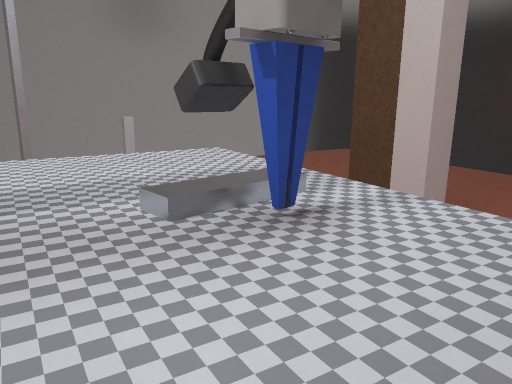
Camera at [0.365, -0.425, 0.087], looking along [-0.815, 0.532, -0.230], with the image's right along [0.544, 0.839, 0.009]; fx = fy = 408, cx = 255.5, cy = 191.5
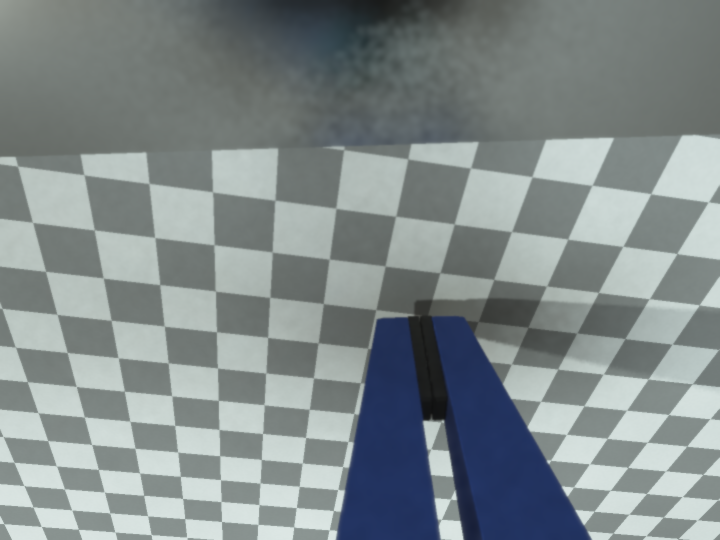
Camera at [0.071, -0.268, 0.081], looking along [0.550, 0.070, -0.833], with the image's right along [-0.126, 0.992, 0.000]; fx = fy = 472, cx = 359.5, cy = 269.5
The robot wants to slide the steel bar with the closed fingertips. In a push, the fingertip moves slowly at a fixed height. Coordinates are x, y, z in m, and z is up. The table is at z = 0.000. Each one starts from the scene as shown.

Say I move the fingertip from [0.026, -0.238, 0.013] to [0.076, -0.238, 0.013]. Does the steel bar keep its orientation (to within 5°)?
No.

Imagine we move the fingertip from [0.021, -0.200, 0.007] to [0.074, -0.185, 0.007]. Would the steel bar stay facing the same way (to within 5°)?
No

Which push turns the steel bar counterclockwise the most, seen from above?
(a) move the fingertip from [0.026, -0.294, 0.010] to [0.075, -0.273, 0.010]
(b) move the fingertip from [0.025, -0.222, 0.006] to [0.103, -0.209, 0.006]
(a)

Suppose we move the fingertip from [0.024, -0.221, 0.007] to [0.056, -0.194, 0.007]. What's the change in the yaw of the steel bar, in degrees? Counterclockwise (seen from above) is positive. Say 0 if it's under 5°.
-14
